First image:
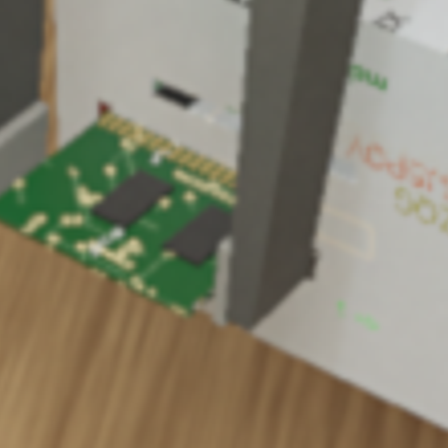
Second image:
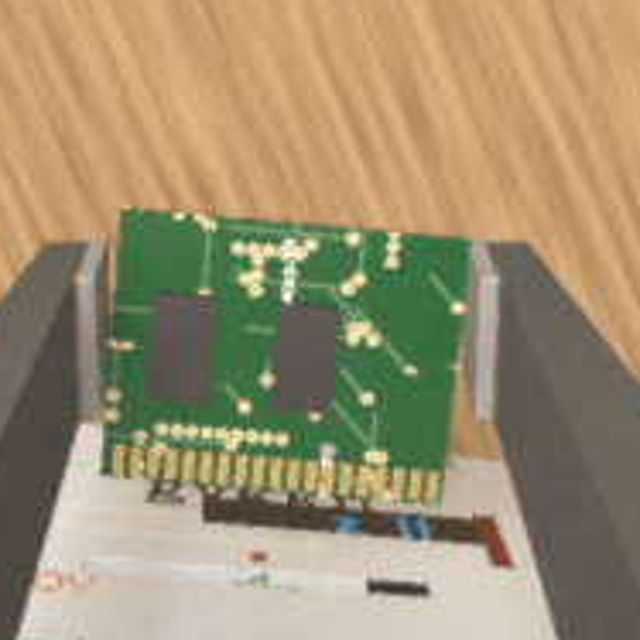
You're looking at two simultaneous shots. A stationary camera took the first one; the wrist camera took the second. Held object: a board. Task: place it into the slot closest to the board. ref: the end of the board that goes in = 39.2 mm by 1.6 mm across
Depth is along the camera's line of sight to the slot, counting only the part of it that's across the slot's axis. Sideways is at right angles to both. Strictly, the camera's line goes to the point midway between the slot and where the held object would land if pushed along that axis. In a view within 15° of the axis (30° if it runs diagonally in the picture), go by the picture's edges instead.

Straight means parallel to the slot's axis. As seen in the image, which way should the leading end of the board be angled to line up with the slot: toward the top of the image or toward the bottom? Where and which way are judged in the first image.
bottom
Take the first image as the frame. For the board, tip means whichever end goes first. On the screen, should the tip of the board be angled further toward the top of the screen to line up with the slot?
No
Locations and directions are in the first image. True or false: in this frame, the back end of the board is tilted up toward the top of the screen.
False
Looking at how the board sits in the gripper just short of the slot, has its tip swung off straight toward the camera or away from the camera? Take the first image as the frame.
Its tip has swung 2° toward the camera.
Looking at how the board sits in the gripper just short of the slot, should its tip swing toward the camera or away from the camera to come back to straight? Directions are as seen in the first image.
Its tip should swing 2° away from the camera.
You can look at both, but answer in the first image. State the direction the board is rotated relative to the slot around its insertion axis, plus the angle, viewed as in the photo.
clockwise, 3°
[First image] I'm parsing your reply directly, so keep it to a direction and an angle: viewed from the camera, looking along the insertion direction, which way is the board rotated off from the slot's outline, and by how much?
clockwise 3°
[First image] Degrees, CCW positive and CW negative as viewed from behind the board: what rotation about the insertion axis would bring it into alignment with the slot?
3°
